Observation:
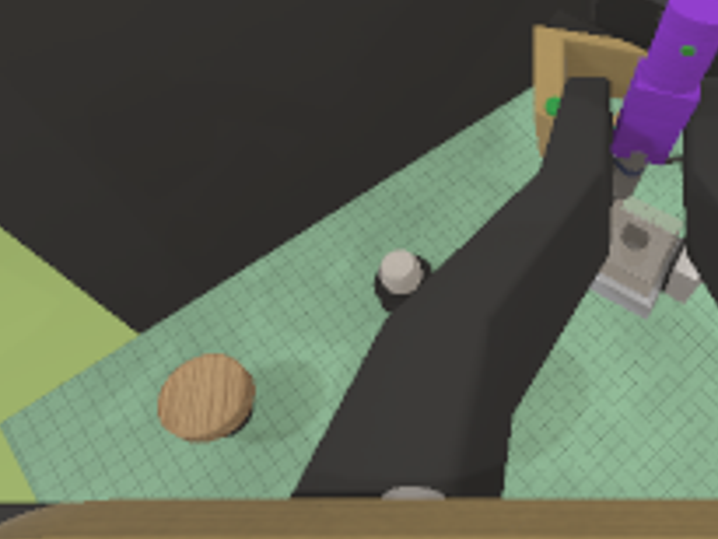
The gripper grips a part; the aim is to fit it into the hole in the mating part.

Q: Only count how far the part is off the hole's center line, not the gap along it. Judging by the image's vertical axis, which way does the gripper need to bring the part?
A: Down
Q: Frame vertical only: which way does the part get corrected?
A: Toward the bottom
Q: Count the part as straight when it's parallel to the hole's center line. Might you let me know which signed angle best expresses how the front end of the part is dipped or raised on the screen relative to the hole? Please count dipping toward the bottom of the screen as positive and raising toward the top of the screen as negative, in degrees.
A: +5°
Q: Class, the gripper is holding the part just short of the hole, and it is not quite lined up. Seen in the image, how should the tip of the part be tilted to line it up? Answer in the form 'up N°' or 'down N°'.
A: up 5°
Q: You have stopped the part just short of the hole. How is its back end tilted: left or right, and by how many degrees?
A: Right, 10°
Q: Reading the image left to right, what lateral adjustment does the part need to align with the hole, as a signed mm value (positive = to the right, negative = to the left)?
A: +3.3 mm
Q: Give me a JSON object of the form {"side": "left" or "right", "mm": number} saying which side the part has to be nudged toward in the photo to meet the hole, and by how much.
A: {"side": "right", "mm": 3.3}
